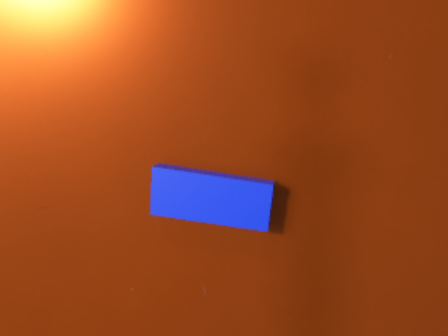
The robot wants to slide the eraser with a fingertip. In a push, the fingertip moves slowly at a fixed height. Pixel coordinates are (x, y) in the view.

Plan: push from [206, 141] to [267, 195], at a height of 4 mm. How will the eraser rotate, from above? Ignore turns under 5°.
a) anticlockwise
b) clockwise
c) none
b
